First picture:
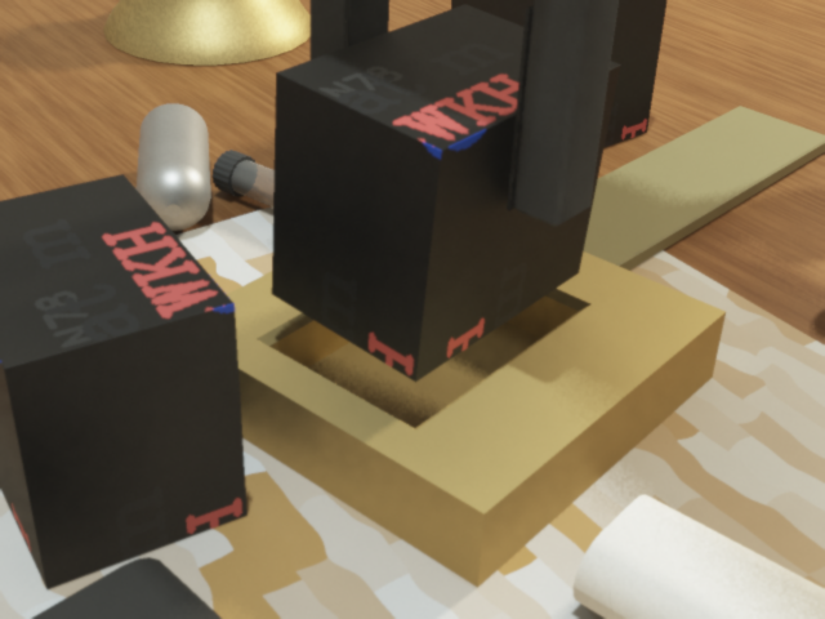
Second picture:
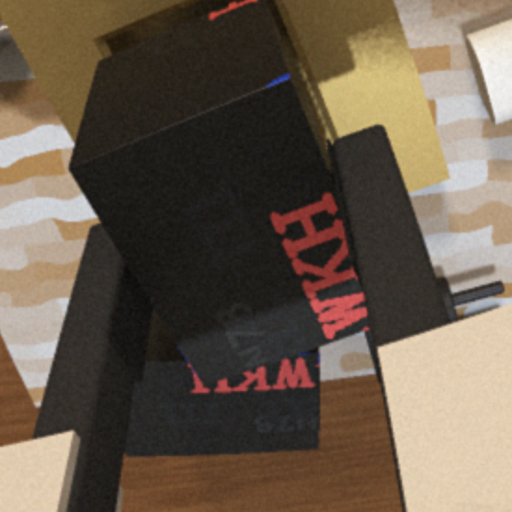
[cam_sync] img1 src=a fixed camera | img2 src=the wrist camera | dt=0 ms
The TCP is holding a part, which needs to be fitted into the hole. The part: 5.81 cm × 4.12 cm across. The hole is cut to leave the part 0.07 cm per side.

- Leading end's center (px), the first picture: (430, 283)
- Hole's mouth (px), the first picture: (428, 321)
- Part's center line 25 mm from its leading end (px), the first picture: (441, 186)
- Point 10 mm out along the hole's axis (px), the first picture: (430, 283)
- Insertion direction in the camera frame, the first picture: [-0.03, 0.84, 0.55]
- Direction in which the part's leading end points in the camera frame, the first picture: [-0.09, 0.81, 0.57]
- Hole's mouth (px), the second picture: (230, 111)
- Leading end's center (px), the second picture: (228, 129)
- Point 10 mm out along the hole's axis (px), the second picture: (230, 130)
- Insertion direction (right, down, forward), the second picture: [0.03, -0.53, 0.85]
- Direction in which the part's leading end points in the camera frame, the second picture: [-0.03, -0.51, 0.86]
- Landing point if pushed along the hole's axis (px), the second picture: (228, 111)
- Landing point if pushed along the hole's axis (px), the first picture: (428, 319)
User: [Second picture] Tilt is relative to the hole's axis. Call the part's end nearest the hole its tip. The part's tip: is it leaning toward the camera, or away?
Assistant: away
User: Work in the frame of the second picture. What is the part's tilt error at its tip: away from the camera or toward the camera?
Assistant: The tip is off by 2° away from the camera.
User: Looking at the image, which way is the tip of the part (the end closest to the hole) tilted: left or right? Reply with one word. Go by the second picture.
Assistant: left
